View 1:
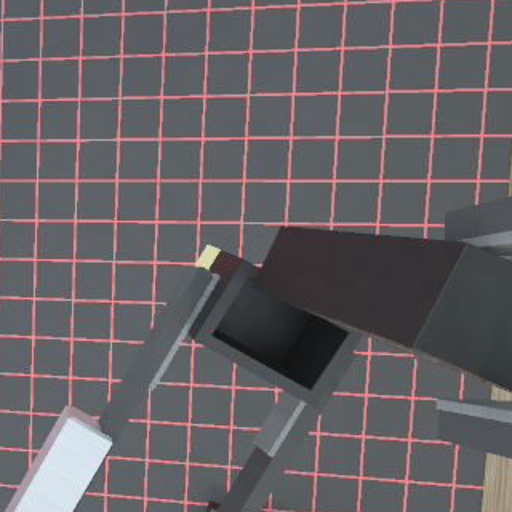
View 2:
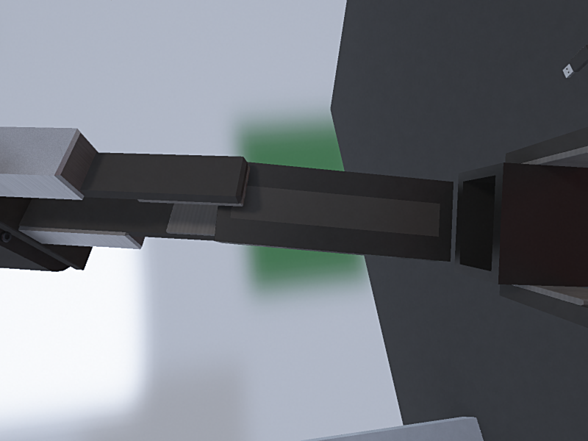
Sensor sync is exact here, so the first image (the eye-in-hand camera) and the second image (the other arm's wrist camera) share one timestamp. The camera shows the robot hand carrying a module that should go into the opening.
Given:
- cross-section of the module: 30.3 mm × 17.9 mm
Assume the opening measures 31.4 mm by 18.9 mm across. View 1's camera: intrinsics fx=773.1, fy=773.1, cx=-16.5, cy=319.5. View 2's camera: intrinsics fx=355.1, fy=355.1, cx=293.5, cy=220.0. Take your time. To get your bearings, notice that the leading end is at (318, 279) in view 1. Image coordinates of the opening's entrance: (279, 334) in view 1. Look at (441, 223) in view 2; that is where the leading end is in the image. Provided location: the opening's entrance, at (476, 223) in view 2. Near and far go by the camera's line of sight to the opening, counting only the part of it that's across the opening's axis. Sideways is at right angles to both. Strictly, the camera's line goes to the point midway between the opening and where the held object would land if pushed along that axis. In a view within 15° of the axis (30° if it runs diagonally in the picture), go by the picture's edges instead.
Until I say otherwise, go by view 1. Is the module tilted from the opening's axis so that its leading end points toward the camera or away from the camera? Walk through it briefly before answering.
If it were straight, the module would be seen about 18° from end-on
It's seen about 21° from end-on
Its rear end leans 21 - 18 = 3° away from the camera, so its leading end points toward the camera
Final answer: toward
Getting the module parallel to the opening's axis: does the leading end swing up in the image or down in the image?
up
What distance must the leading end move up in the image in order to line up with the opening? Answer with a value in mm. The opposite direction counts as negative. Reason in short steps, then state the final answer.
Leading end at (318, 279), opening at (279, 334)
Gap along the axis ≈ 3.6 mm
Pushed straight in, it lands at (314, 277)
Its miss has a component of 66.2 px up in the image
Scale that way ≈ 3.74 px/mm
Offset = 66.2 / 3.74 = 17.7 mm
Final answer: -17.7
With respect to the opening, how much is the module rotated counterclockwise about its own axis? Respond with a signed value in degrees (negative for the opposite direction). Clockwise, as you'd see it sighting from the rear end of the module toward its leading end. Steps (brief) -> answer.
Across its leading end, its midline runs from (303, 309) to (333, 248)
Matched to the opening, that would run from (300, 308) to (336, 249)
So it's rolled about 6° counterclockwise
Final answer: 6
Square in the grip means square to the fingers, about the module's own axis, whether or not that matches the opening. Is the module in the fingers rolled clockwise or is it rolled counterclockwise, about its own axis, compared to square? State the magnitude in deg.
21° clockwise
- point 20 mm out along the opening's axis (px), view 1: (300, 348)
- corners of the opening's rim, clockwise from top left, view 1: (248, 276), (349, 332), (310, 391), (211, 335)
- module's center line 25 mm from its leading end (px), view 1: (358, 289)
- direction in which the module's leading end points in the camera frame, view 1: [0.05, -0.15, 0.99]
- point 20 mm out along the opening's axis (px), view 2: (421, 220)
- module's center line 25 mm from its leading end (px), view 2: (379, 217)
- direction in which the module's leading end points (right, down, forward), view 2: [1.00, 0.09, 0.04]
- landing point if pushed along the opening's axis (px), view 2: (450, 223)
